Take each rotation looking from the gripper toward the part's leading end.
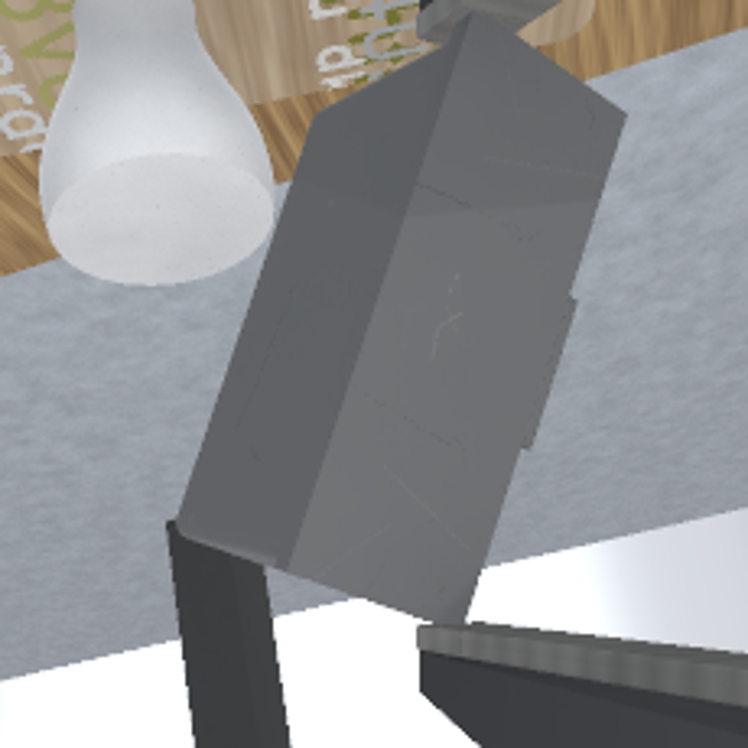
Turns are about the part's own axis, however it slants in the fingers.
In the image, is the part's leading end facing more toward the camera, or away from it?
away
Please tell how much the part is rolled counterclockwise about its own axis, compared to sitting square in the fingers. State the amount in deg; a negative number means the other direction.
-18.1
